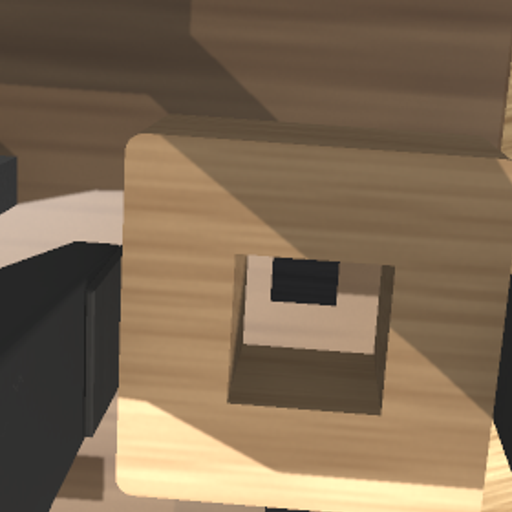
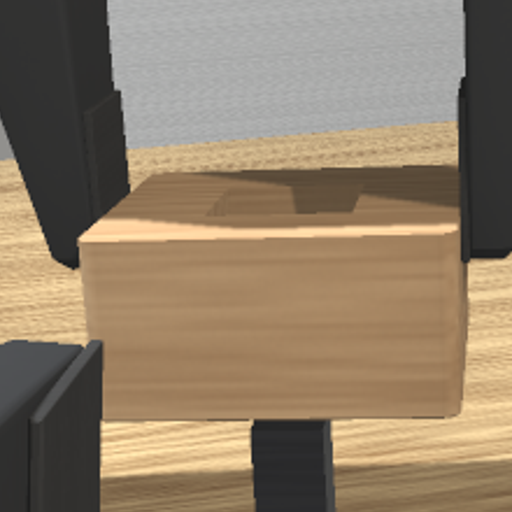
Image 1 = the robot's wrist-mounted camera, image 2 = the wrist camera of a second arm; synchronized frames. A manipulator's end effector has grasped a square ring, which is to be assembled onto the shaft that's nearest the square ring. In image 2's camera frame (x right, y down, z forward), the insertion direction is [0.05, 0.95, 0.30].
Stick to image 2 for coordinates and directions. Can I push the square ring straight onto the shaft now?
Yes. It's lined up and straight, so push it straight on.
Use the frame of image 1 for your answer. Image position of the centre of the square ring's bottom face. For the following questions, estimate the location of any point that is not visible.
(312, 286)
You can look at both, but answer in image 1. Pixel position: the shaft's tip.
(305, 271)
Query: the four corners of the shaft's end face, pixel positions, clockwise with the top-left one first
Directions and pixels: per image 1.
(274, 236), (341, 241), (336, 306), (270, 301)
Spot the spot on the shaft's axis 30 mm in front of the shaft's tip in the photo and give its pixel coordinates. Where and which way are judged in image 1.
(297, 341)
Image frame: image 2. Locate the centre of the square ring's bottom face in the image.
(296, 365)
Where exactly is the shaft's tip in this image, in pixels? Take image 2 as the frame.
(290, 418)
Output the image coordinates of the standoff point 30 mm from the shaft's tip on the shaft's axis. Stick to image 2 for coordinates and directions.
(276, 183)
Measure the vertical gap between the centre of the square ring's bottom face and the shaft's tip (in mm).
6.9 mm
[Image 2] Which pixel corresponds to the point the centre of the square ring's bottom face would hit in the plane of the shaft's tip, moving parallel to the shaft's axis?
(299, 418)
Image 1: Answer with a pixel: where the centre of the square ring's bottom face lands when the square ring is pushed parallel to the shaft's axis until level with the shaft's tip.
(313, 272)
